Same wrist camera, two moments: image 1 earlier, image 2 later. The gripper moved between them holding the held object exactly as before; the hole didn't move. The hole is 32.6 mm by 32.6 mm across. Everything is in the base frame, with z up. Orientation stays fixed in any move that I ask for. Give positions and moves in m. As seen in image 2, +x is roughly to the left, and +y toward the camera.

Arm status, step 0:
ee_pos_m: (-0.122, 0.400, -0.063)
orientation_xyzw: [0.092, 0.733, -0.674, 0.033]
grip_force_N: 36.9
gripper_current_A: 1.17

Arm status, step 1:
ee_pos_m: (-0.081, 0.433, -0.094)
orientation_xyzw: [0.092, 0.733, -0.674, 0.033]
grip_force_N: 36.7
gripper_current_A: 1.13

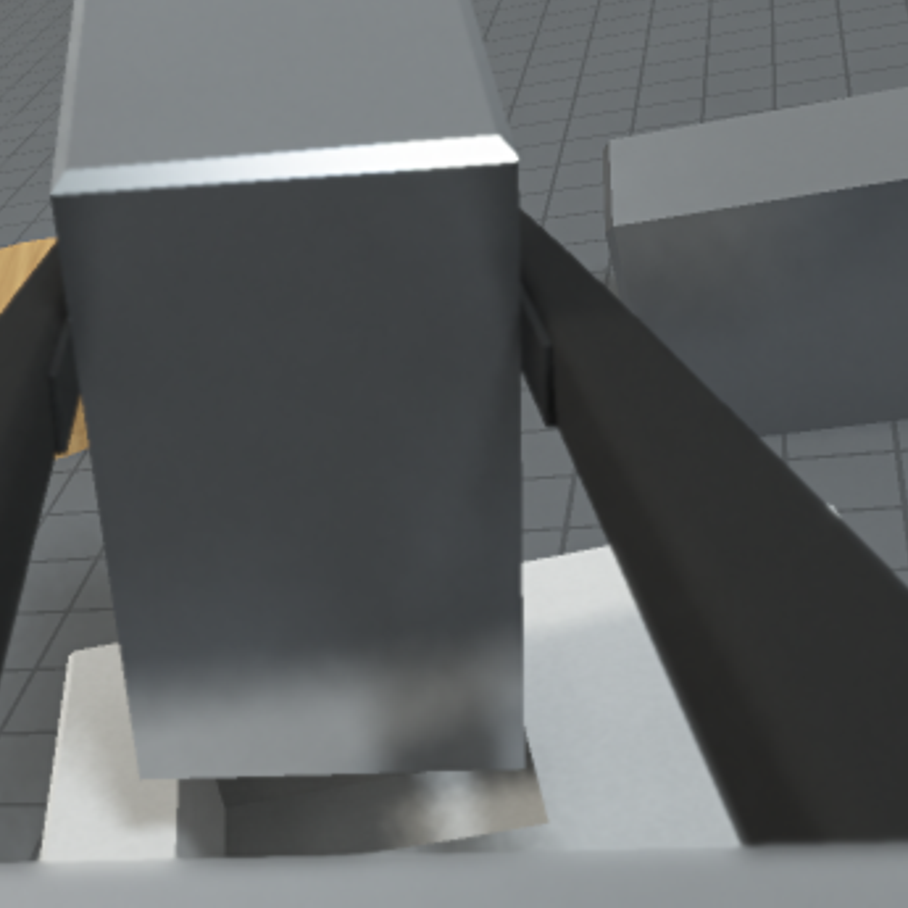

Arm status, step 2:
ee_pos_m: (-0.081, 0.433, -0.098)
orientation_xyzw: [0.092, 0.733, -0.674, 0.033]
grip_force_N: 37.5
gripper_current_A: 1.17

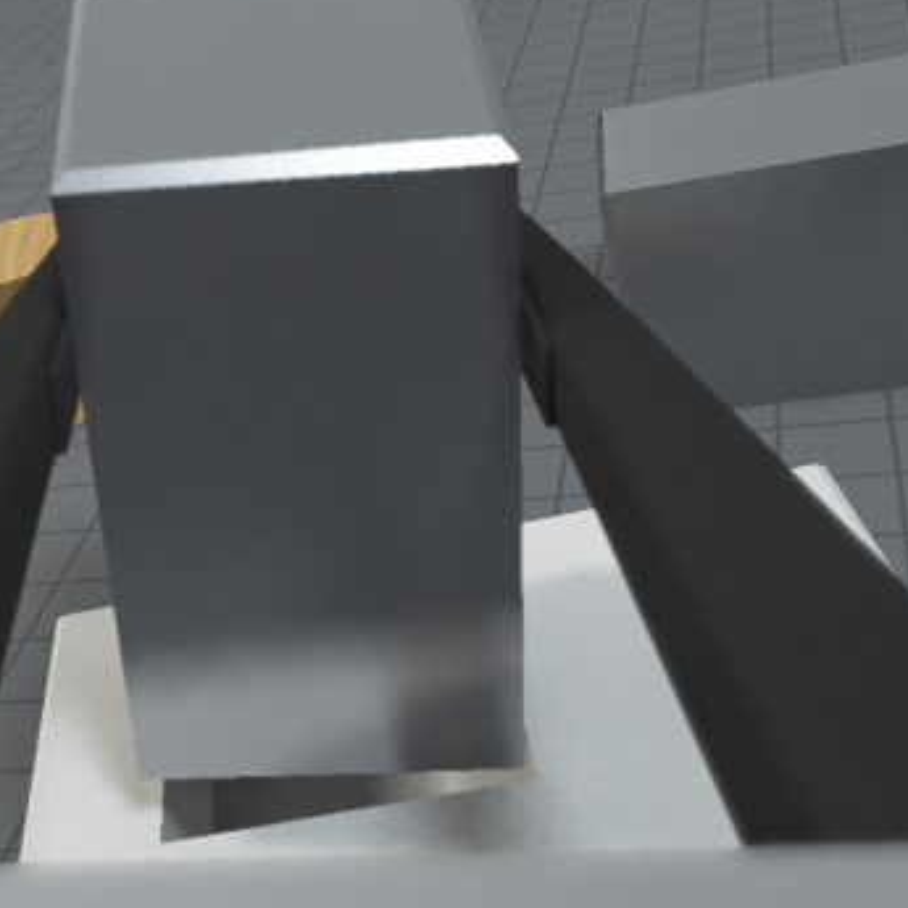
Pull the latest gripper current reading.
1.17 A
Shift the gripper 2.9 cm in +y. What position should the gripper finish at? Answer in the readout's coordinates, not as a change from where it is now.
(-0.081, 0.462, -0.098)
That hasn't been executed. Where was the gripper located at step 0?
(-0.122, 0.400, -0.063)
